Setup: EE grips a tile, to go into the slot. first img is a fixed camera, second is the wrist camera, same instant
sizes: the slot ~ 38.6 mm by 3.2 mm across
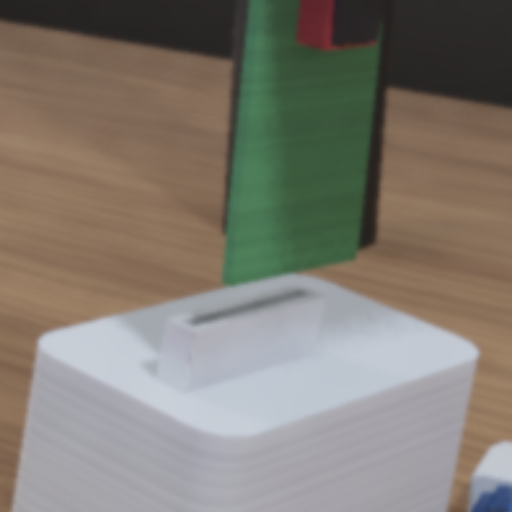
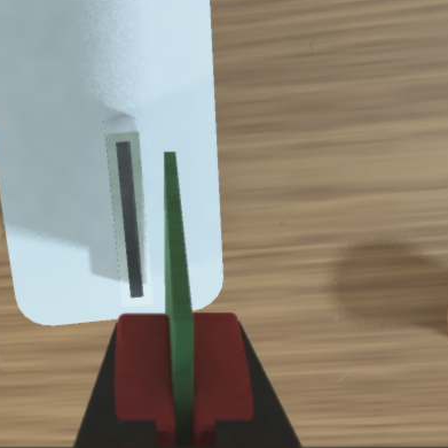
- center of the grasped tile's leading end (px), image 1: (290, 271)
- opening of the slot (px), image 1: (248, 307)
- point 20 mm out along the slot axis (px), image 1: (265, 211)
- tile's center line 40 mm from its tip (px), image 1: (312, 71)
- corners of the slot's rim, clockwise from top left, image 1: (180, 320), (300, 288), (312, 294), (193, 326)
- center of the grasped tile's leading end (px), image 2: (170, 235)
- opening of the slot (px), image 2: (130, 222)
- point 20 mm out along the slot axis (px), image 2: (136, 260)
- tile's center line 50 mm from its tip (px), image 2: (178, 369)
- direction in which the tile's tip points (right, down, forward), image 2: [0.03, -0.34, 0.94]
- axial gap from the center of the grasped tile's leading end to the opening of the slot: 10.2 mm
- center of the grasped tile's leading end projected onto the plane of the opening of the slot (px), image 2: (165, 217)
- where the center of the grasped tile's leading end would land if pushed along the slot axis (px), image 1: (281, 320)
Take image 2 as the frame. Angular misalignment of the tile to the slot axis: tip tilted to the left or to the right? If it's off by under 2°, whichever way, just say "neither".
right
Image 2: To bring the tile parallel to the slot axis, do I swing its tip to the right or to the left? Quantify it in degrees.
left, 5°
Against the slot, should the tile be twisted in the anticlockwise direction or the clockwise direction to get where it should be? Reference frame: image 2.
anticlockwise
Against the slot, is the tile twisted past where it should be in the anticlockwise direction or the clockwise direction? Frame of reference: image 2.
clockwise
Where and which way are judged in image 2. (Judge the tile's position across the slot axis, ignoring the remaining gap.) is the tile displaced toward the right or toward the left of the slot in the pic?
toward the right
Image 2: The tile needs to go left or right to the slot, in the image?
Left
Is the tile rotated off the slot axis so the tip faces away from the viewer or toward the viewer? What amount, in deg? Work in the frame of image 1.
toward, 3°
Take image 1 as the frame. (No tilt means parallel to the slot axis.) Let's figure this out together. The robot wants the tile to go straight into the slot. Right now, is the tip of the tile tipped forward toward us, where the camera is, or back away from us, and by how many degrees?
Forward toward us, 3 degrees.
